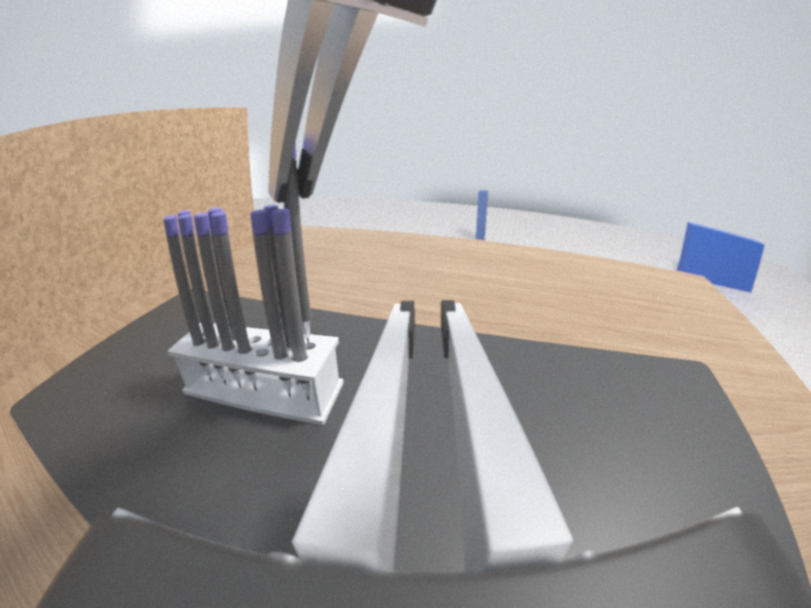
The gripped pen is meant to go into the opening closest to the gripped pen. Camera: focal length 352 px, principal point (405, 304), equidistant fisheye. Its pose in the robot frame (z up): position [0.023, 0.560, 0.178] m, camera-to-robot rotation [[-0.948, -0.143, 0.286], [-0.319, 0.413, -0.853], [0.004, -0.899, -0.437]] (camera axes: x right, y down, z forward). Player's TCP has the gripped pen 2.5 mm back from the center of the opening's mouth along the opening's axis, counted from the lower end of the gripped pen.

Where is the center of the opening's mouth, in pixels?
(308, 345)
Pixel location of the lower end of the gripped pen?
(308, 343)
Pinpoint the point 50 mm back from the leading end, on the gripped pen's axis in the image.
(299, 278)
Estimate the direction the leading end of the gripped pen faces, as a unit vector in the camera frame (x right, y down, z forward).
[0.00, 0.90, 0.44]
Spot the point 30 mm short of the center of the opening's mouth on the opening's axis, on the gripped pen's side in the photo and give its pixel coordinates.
(303, 308)
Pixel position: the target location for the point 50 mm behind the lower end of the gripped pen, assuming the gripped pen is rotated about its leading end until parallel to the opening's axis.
(299, 278)
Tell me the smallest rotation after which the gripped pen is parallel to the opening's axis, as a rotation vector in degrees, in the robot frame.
[0, 0, 0]
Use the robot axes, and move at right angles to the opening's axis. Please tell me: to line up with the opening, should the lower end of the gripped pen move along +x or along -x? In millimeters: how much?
0 mm
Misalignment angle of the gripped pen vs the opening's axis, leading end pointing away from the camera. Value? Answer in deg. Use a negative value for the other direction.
0
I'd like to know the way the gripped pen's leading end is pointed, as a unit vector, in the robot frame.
[0.00, 0.00, -1.00]
